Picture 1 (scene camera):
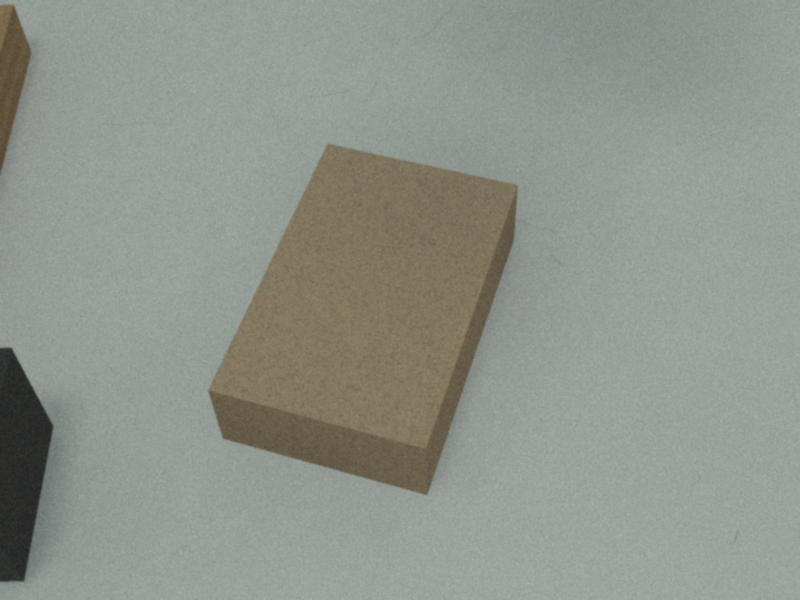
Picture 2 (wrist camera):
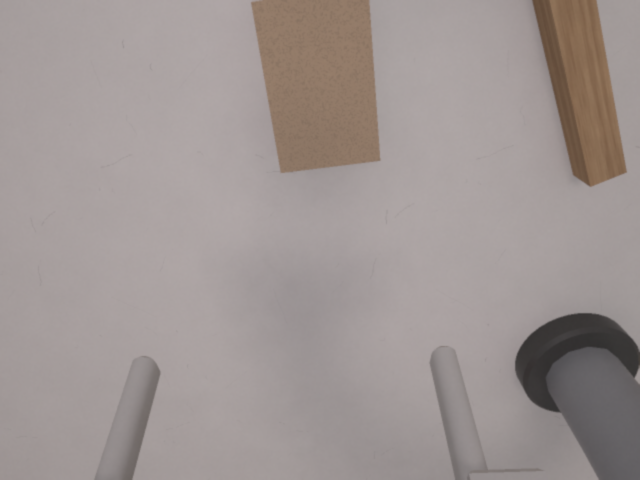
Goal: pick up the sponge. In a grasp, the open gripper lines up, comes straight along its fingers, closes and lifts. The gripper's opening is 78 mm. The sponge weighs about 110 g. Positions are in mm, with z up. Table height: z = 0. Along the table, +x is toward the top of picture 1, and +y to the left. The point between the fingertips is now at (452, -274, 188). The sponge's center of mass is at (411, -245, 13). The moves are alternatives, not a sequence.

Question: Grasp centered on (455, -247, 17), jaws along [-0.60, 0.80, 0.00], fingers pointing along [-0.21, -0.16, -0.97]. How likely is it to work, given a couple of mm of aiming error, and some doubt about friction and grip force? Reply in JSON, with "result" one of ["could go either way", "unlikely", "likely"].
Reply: {"result": "unlikely"}

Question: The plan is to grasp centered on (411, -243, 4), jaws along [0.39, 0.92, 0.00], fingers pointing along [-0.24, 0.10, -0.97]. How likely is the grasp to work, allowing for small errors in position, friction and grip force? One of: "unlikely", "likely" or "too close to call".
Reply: likely

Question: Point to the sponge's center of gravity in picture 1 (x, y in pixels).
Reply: (374, 308)
